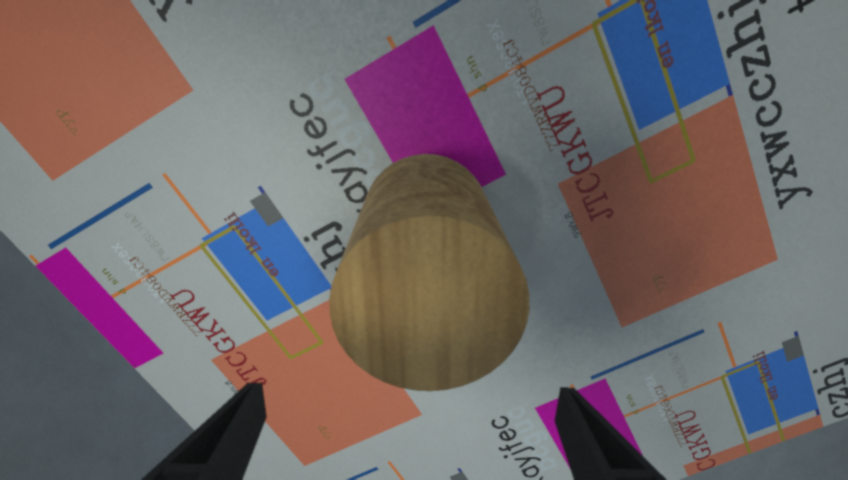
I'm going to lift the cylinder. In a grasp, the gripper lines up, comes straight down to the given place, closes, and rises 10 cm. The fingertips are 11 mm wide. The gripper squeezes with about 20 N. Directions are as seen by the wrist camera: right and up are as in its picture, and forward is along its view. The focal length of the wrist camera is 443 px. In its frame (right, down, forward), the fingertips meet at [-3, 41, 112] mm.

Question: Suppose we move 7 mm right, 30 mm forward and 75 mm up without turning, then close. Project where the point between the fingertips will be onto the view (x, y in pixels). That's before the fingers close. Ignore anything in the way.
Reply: [434, 133]

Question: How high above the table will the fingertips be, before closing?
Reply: 43 mm

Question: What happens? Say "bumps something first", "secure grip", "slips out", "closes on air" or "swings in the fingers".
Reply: closes on air

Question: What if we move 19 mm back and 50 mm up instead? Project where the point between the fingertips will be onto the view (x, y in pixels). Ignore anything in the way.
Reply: [409, 198]

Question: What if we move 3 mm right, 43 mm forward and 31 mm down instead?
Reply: [424, 446]

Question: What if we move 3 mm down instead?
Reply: [411, 414]

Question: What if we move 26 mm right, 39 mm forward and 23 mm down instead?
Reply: [489, 428]

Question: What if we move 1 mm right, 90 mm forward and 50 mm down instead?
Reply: [418, 440]

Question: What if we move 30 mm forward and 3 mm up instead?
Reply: [414, 357]

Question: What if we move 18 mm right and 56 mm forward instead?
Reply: [463, 348]

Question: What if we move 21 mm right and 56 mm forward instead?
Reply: [470, 348]
